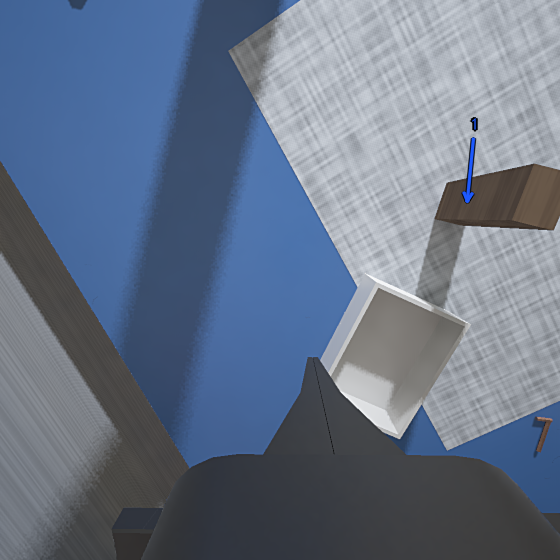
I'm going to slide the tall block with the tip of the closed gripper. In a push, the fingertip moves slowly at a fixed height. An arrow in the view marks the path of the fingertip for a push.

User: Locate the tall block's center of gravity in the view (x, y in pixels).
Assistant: (489, 201)
